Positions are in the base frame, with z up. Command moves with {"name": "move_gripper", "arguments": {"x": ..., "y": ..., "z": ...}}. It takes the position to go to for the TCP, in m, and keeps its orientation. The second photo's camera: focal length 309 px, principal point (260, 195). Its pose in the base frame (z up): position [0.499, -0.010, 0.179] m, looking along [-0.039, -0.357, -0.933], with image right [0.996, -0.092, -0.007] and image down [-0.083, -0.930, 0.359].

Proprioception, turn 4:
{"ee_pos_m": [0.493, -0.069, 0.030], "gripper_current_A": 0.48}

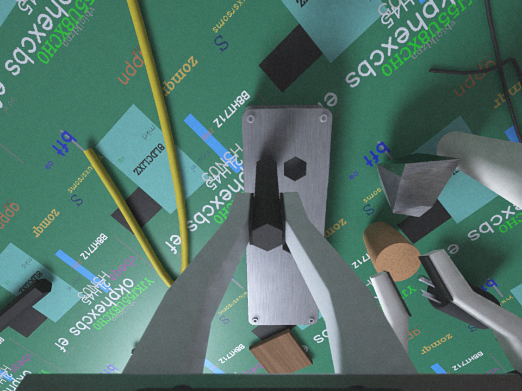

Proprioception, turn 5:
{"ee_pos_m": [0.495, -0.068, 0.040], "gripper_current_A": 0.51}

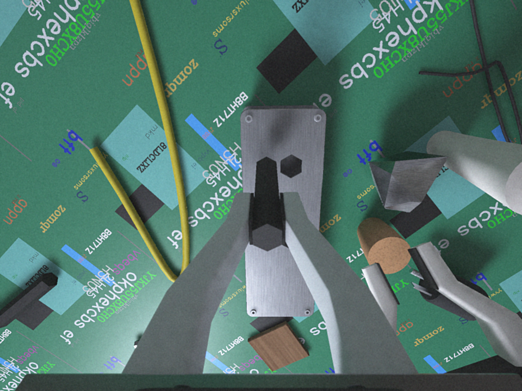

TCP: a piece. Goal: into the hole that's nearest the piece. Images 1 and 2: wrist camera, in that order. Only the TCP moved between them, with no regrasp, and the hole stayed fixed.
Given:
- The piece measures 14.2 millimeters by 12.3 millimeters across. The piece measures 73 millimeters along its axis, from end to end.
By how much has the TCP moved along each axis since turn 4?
[0.002, 0.001, 0.010]
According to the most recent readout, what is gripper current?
0.51 A
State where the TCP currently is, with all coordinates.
[0.495, -0.068, 0.040]
